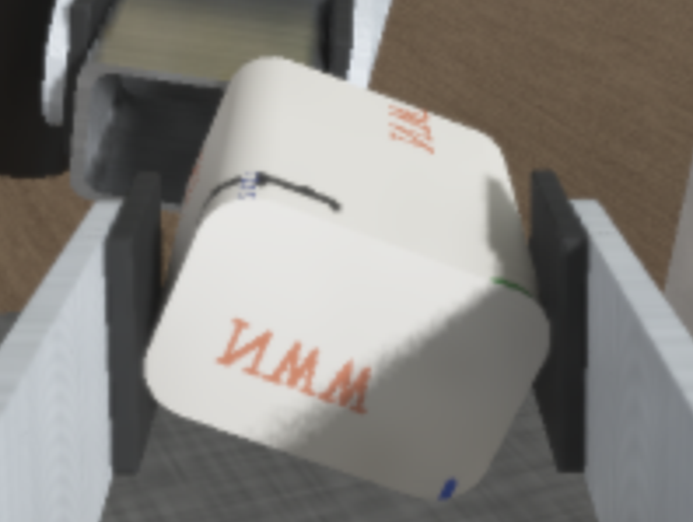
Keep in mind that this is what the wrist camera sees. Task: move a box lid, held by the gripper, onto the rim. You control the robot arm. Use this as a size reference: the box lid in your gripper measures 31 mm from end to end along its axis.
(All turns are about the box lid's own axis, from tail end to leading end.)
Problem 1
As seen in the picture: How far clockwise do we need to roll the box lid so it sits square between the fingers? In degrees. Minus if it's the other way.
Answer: -23
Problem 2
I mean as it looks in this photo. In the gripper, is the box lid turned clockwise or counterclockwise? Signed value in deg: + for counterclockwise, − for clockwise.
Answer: -23
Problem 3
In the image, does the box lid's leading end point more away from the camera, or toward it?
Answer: away
